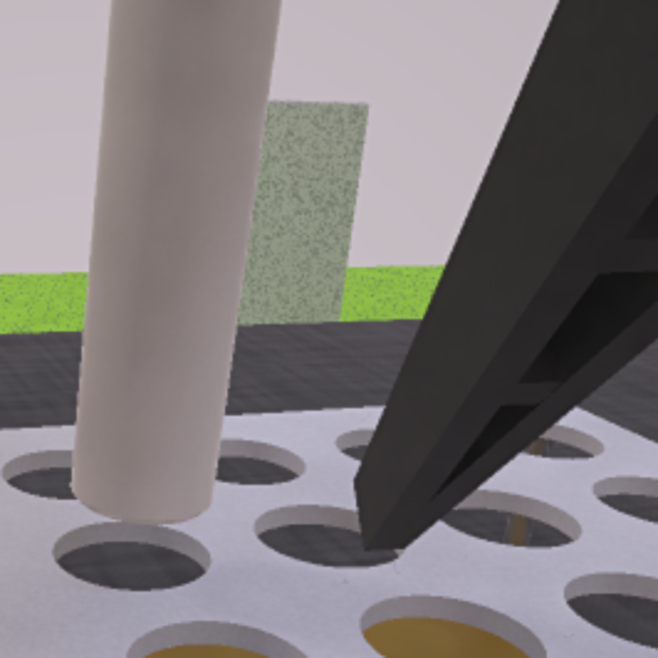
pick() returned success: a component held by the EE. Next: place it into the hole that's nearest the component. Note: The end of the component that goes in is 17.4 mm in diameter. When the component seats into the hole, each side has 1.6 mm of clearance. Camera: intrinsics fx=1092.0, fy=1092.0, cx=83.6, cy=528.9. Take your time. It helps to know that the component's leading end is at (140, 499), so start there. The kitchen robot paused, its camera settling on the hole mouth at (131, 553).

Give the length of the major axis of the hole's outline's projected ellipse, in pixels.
159

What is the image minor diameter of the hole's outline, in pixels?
69

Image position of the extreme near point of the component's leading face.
(139, 524)

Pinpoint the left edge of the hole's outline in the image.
(52, 548)

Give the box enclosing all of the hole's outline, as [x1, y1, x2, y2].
[52, 521, 211, 590]

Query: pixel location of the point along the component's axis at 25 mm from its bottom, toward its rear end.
(163, 295)

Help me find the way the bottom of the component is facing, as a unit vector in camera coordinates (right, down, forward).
[-0.08, 0.91, 0.41]

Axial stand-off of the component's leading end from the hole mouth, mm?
9.2 mm

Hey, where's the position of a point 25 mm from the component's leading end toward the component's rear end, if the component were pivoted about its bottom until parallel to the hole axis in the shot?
(154, 295)

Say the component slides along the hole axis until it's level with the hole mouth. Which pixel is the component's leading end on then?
(136, 566)

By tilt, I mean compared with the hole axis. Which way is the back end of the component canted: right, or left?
It's canted right.

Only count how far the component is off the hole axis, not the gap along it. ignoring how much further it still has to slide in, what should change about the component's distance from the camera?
make it farther

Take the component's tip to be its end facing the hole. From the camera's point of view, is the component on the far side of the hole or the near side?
The near side
